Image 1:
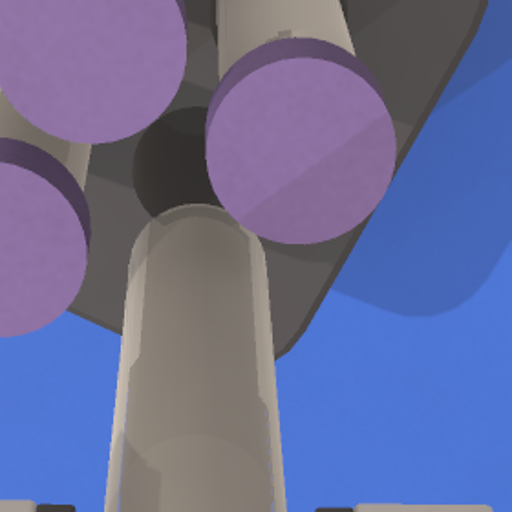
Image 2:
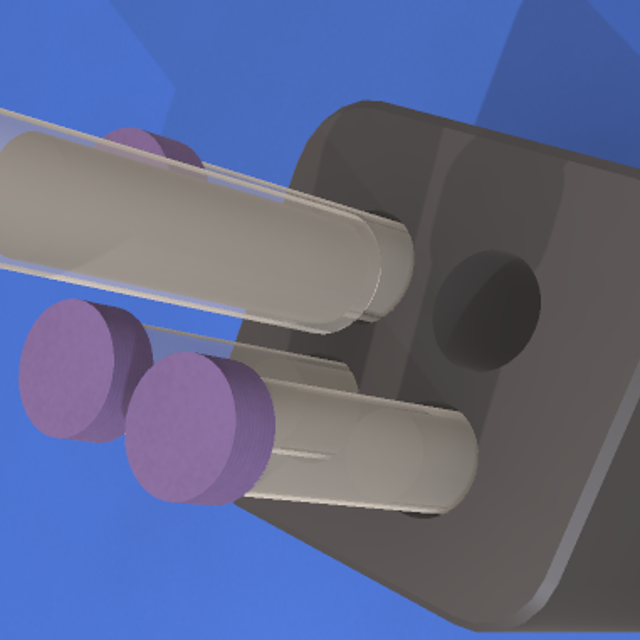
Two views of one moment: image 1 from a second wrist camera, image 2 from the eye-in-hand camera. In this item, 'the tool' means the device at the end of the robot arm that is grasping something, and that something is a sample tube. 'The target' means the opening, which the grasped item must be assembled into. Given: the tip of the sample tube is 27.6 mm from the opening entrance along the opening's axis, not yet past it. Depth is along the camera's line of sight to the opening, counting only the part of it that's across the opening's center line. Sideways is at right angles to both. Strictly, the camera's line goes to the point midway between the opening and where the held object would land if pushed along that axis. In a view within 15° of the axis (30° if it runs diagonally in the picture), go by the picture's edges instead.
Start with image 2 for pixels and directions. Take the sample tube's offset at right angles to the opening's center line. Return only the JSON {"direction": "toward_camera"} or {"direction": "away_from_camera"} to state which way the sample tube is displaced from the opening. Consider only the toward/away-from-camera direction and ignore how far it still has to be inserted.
{"direction": "away_from_camera"}
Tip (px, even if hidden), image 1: (198, 265)
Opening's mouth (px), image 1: (197, 172)
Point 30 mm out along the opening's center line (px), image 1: (197, 282)
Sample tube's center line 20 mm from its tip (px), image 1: (197, 358)
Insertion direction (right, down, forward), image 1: [-0.03, -0.52, 0.85]
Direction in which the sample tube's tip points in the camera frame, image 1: [-0.03, -0.52, 0.85]
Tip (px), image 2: (335, 274)
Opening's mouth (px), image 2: (485, 311)
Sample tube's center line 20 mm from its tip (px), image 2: (206, 242)
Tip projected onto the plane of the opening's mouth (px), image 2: (480, 311)
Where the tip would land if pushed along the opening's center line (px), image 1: (198, 166)
